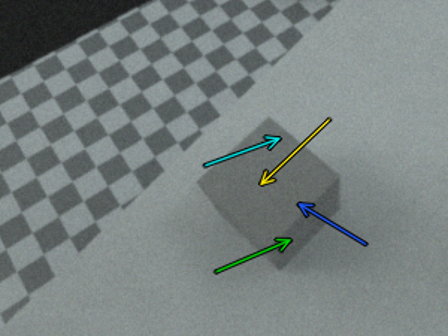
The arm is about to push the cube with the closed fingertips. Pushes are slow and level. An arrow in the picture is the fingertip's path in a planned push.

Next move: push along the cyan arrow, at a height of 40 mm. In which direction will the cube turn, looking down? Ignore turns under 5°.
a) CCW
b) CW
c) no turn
b
